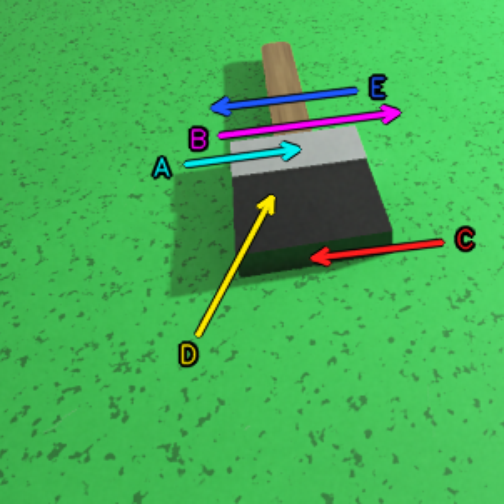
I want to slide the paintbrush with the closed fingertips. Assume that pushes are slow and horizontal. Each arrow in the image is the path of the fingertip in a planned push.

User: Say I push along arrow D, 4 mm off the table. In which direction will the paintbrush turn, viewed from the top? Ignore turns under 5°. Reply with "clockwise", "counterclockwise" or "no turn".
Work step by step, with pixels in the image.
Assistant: The push goes from (198, 334) to (271, 197).
In the image, it goes mostly up.
The center of mass is at (296, 151).
The push's line passes through the center of mass.
Pushing up, through the center of mass, slides it with almost no turn.
Answer: no turn
